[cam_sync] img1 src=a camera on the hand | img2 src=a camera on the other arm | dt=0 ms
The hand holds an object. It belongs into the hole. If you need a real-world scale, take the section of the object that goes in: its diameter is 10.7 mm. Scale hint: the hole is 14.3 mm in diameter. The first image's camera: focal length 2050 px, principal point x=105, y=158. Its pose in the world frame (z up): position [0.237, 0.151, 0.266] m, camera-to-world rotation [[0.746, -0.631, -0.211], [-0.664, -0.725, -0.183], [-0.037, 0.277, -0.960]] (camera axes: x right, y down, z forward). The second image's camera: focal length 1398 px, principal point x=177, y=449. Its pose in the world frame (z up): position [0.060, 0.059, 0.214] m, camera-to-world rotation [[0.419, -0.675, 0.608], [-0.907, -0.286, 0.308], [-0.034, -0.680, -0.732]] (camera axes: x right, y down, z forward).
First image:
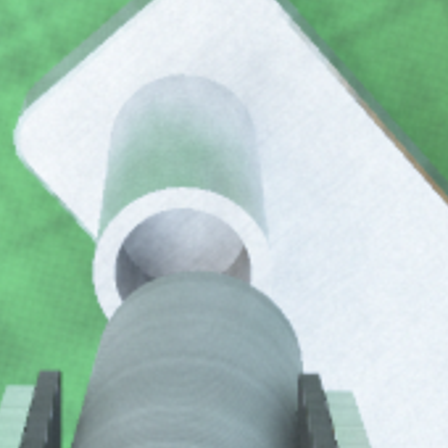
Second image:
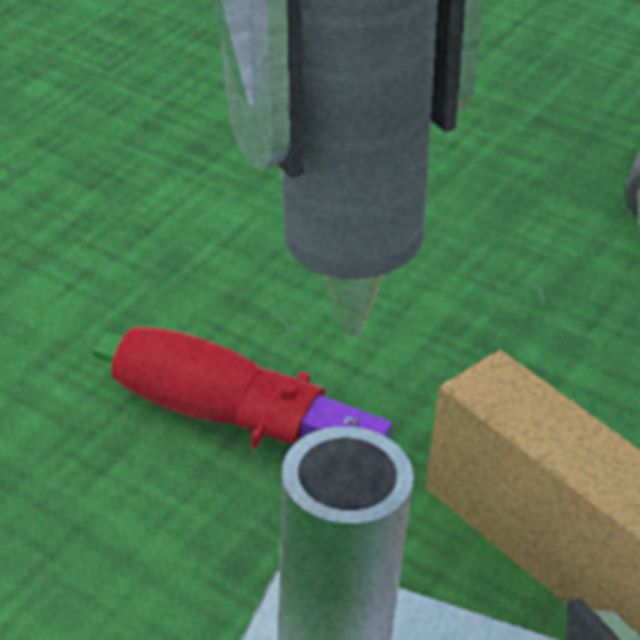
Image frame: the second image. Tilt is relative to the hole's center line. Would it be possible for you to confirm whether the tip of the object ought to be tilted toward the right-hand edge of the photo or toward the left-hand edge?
It ought to be tilted toward the left-hand edge.
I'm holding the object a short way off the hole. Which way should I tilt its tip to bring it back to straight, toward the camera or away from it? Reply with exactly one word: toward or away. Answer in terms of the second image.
toward
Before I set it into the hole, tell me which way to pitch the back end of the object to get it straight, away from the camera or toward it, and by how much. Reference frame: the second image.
Away from the camera by 2°
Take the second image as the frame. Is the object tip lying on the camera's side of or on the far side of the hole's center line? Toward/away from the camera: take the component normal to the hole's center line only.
Far side
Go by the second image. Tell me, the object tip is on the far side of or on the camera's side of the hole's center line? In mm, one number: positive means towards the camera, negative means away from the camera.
-5.9
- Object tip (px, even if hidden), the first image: x=210, y=296
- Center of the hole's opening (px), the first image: x=183, y=273
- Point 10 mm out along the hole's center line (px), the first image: x=182, y=306
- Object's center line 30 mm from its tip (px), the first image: x=190, y=427
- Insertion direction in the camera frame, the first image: [0.04, -0.28, 0.96]
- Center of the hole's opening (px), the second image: x=347, y=473
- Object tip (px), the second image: x=353, y=332
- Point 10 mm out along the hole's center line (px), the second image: x=351, y=425
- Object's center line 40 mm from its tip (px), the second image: x=354, y=80
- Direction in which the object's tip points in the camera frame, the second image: [0.09, 0.66, 0.75]
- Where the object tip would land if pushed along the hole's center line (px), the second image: x=344, y=443
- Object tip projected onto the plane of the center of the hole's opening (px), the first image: x=207, y=224
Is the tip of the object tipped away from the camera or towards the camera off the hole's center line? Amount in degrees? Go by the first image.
0°
